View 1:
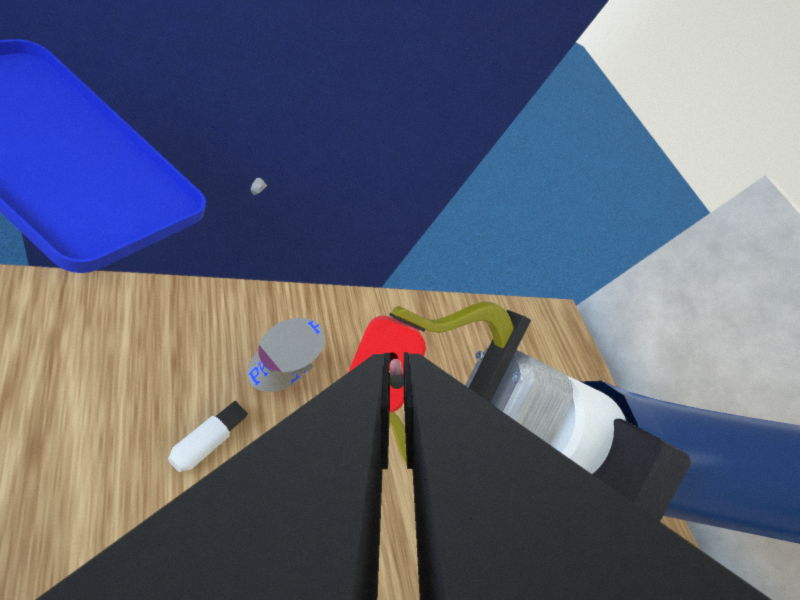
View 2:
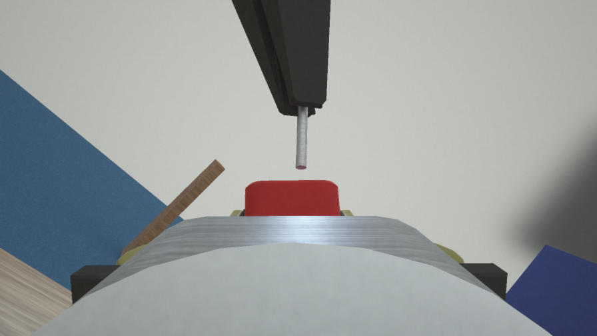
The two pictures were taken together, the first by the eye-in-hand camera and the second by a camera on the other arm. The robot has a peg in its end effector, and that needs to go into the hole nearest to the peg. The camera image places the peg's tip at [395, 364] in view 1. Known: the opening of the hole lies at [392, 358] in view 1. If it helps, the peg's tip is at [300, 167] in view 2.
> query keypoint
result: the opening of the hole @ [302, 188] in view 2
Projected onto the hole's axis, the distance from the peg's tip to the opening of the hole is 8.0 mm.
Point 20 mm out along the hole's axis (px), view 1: [392, 370]
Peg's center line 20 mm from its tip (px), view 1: [396, 373]
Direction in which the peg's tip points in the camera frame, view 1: [-0.02, 0.01, 1.00]
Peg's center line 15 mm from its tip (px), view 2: [301, 133]
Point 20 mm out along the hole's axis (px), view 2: [299, 141]
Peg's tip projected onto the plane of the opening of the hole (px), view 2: [301, 187]
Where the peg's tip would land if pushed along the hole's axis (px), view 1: [395, 360]
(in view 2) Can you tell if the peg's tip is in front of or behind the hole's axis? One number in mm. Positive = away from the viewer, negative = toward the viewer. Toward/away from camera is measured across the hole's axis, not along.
-1
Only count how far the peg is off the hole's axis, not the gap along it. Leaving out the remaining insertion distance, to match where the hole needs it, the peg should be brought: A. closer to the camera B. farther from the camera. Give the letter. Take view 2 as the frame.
B
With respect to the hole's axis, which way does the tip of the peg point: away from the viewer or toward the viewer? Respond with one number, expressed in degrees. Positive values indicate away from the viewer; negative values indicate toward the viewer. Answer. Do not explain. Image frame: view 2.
-2
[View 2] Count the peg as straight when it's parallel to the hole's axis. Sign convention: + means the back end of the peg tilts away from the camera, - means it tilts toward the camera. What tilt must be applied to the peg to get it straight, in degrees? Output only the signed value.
-2
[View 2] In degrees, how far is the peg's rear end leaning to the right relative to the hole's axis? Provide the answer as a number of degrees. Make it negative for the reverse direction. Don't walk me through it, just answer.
4
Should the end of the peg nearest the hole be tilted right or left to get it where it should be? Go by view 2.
right
